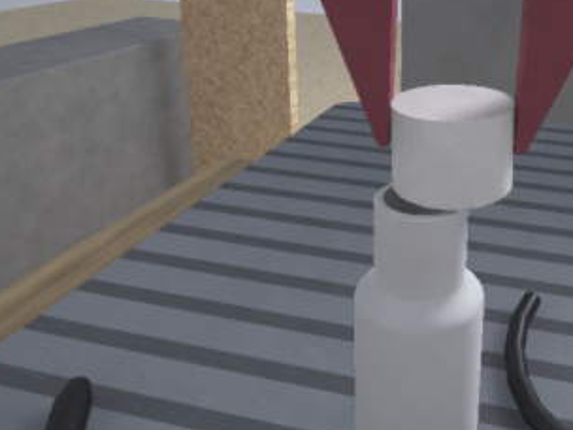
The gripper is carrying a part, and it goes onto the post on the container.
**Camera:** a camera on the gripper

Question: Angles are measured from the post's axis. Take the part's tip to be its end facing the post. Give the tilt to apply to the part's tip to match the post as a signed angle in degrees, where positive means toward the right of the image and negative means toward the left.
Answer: -2°

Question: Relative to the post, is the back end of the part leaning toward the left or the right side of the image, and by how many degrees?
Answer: Toward the left side, 2 degrees

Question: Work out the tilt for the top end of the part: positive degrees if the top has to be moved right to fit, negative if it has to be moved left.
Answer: +2°

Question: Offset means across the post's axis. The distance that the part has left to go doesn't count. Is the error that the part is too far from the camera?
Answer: Yes

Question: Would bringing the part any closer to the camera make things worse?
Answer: No

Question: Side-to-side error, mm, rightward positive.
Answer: 6.1 mm

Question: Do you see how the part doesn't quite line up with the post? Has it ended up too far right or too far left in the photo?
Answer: It's ended up too far right.
